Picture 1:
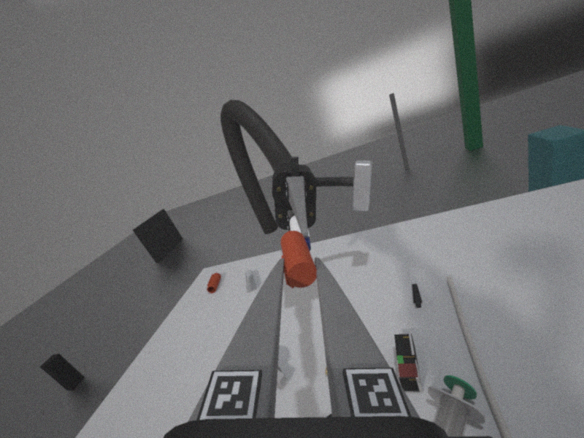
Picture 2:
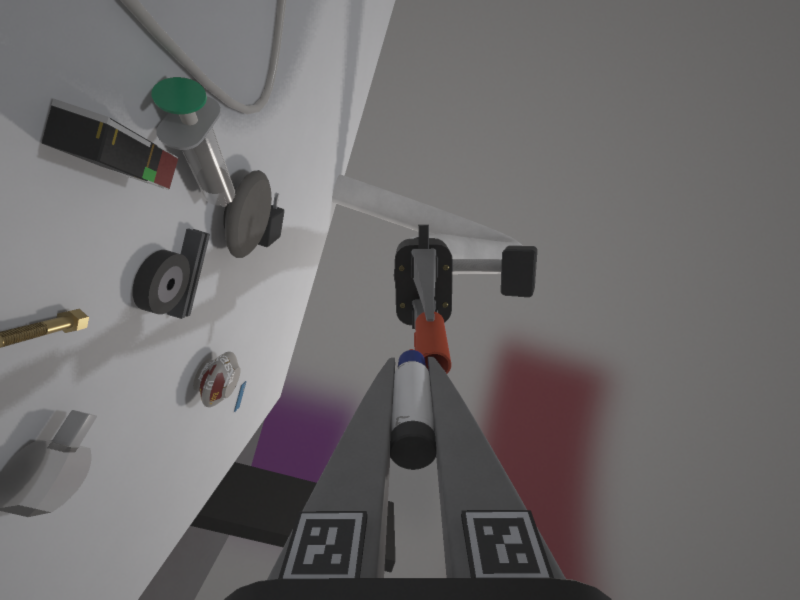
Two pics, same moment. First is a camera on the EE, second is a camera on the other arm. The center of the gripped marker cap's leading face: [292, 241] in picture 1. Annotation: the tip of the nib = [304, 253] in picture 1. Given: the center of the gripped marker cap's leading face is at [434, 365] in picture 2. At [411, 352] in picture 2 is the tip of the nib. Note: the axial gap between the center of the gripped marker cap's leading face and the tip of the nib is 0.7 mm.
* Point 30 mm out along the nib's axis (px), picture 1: [309, 276]
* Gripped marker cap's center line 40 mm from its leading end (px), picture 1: [301, 272]
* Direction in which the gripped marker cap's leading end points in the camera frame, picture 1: [-0.15, -0.39, 0.91]
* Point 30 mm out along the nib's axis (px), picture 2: [411, 325]
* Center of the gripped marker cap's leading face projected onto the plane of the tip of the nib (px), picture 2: [434, 366]
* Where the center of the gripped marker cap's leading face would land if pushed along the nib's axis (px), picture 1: [292, 240]
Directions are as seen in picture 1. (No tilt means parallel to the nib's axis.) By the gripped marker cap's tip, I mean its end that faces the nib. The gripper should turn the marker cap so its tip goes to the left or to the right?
So the tip goes to the right.
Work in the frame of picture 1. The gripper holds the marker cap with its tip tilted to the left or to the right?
The tip is tilted to the left.
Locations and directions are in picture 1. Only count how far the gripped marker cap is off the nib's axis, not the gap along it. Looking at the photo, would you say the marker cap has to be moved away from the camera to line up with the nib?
Yes
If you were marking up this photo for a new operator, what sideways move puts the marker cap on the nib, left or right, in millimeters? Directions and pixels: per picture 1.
Right, 7 mm
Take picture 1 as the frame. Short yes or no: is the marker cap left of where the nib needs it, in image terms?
Yes
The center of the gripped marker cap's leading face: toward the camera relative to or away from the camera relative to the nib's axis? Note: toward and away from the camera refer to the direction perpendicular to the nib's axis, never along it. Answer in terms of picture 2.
Away
